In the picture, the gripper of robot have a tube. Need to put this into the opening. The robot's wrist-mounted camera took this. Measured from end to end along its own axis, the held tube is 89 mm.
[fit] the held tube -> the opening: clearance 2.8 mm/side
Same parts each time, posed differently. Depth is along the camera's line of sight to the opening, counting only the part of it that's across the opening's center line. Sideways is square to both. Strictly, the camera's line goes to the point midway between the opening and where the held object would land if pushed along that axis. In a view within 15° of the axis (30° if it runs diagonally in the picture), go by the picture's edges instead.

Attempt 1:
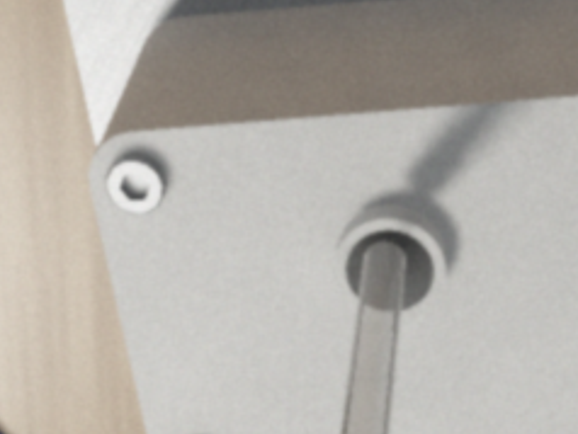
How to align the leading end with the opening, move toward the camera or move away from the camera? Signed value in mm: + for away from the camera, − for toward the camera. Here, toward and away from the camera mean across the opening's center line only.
4.2

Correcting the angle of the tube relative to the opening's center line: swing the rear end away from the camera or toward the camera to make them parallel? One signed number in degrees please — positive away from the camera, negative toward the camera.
0

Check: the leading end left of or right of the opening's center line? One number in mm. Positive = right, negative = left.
-0.7

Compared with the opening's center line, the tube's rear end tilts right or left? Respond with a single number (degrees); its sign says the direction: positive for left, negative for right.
0

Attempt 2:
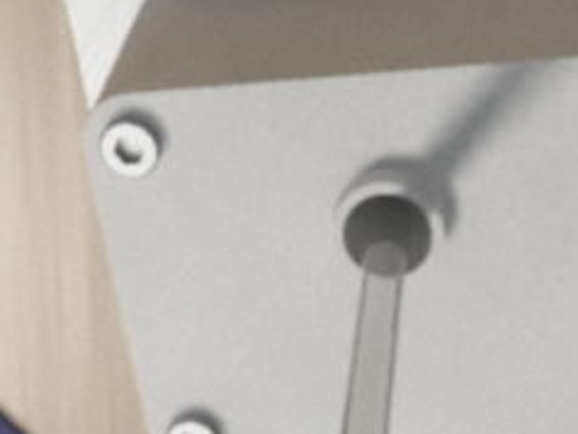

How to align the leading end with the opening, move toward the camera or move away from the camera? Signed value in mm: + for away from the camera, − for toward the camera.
0.0

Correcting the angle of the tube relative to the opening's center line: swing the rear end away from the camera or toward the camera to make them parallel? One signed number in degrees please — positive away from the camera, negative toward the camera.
0

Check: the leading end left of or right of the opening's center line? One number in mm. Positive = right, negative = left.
0.0

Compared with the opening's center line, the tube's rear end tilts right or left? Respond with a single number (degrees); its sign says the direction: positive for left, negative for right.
0

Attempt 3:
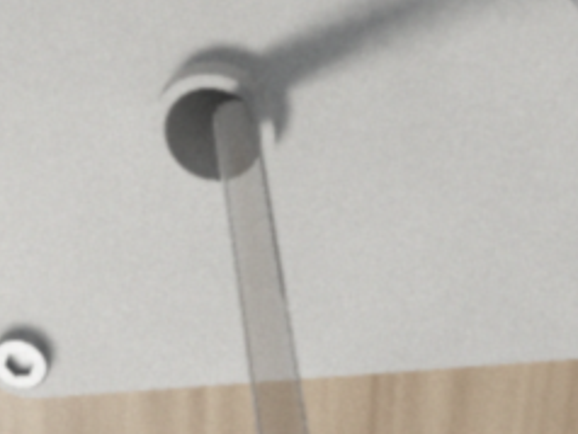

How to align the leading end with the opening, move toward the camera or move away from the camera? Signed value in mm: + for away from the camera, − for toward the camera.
2.9

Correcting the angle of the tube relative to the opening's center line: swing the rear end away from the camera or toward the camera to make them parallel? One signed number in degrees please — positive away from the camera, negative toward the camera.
-8

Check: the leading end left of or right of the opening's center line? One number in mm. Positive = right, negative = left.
1.8

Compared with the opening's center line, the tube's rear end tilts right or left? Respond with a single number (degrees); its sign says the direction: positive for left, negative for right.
-14
